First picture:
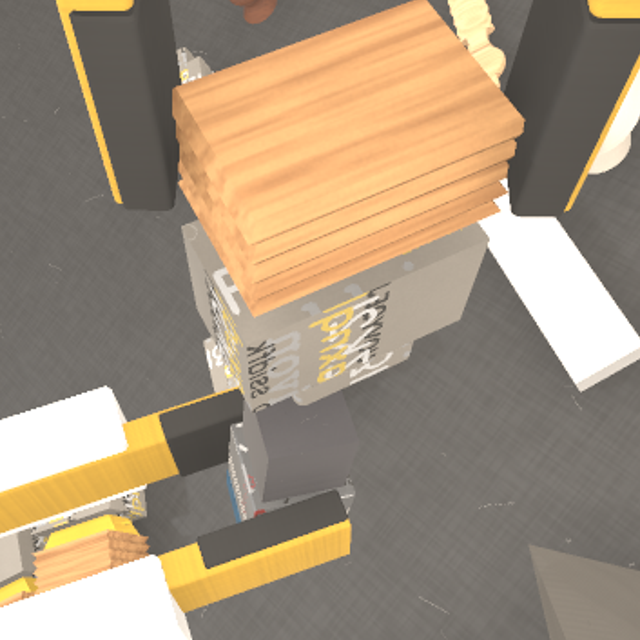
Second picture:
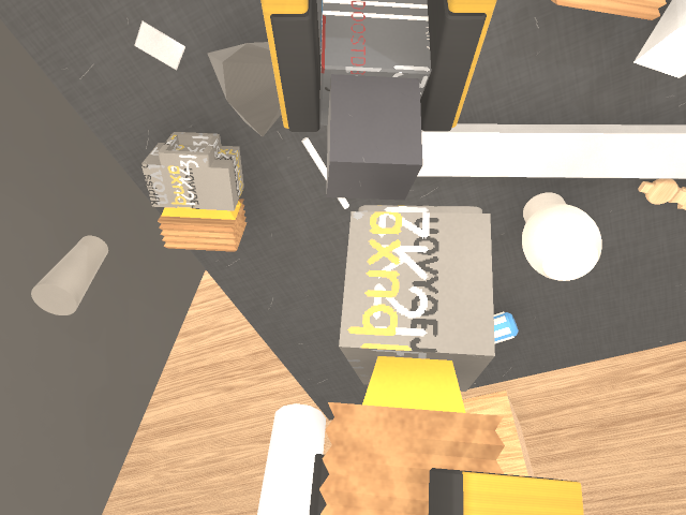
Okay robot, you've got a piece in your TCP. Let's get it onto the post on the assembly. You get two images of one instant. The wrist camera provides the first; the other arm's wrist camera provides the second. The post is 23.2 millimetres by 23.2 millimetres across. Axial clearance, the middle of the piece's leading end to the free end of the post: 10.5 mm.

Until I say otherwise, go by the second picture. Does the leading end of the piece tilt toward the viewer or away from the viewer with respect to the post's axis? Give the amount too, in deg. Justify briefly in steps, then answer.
If it were straight, the piece would be seen about 72° from end-on
It's seen about 64° from end-on
Its rear end leans 72 - 64 = 8° toward the viewer, so its leading end points away from the viewer
Final answer: away, 8°
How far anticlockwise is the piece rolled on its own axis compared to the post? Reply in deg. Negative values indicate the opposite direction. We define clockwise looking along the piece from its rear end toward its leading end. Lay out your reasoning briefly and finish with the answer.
Across its leading end, its midline runs from (363, 230) to (475, 233)
Matched to the post, that would run from (363, 225) to (473, 238)
So it's rolled about 12° anticlockwise
Final answer: 12
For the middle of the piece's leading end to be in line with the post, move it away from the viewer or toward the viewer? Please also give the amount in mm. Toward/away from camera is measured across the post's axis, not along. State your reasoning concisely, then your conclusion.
The second picture: leading end at (418, 232), post at (370, 182)
The first picture: leading end at (326, 332), post at (301, 410)
Let g be the gap along the axis, d the offset away from the second picture's camera, and s the offset to the right in the second picture
s ≈ 12.9 mm
In the second picture it looks 14.2 mm out along the axis: 0.91 g + 0.41 d - 0.02 s = 14.2
In the first picture it looks 2.0 mm across the axis (right is positive): 0.81 d - 0.59 s = 2.0
Solving: g = 10.5 mm, d = 11.9 mm
Final answer: toward, 11.9 mm
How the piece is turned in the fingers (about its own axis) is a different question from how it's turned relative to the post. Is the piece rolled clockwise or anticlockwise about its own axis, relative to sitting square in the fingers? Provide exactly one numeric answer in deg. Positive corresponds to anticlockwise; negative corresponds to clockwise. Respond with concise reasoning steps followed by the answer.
Across its leading end, its midline runs from (363, 230) to (475, 233)
Square in the fingers, that would run from (367, 219) to (466, 243)
So it's rolled about 28° anticlockwise
Final answer: 28
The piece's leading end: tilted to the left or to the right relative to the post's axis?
right
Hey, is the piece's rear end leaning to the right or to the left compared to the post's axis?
left
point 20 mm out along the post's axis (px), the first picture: (311, 364)
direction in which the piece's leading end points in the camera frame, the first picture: [0.00, 0.41, 0.91]
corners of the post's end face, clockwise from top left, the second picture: (329, 161), (422, 165), (404, 200), (326, 197)
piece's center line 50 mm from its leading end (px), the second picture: (413, 415)
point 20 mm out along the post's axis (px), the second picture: (371, 253)
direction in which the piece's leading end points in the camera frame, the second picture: [0.09, -0.92, 0.38]
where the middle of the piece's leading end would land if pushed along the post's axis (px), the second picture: (417, 197)
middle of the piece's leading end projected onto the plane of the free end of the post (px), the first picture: (321, 356)
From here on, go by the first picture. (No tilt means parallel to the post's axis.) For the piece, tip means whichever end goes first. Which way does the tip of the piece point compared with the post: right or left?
Right
